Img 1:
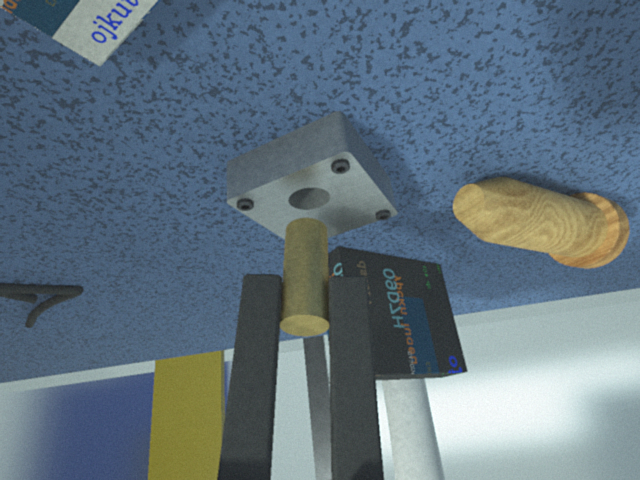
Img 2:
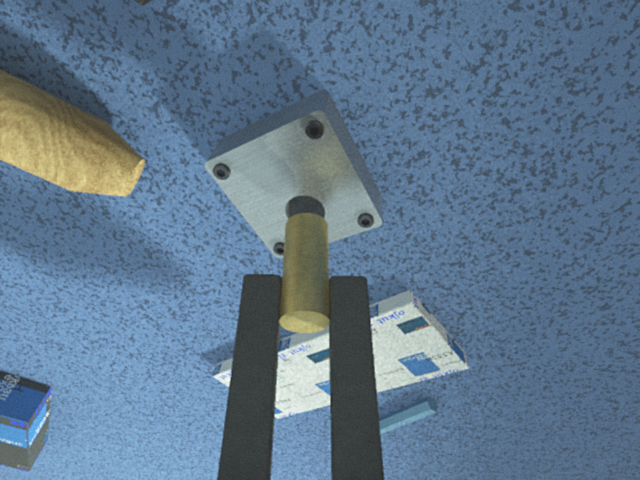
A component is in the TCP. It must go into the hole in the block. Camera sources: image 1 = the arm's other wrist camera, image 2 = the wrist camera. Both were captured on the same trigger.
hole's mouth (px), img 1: (309, 199)
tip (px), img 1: (306, 231)
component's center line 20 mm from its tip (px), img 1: (305, 276)
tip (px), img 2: (306, 226)
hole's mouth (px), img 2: (305, 211)
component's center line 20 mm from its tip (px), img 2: (305, 272)
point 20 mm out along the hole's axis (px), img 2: (297, 245)
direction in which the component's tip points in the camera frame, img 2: [0.00, -0.80, 0.60]
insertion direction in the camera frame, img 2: [0.11, -0.66, 0.74]
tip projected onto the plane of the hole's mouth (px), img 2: (310, 206)
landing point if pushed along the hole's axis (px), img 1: (303, 203)
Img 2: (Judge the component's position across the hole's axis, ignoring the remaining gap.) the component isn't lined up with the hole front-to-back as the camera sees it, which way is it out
forward, toward the camera
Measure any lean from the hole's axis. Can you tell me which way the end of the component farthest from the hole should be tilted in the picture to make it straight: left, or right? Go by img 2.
Left
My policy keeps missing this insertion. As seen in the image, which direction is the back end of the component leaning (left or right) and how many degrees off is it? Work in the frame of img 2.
Right, 8.0 degrees
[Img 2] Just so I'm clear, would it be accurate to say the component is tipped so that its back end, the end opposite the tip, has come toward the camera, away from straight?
No
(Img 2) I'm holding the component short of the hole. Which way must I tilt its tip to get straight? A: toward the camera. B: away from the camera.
B
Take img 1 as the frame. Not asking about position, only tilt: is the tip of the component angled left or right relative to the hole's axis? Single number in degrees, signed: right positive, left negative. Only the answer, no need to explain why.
5.7
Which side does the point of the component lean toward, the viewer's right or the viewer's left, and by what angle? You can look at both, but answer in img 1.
The viewer's right, 5.7°
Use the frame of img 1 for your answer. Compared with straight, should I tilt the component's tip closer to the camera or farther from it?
Closer to the camera.
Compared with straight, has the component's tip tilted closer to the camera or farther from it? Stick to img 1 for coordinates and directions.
Farther from the camera.
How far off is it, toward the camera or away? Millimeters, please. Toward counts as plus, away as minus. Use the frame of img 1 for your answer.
-3 mm
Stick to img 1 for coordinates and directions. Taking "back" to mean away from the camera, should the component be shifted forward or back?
forward
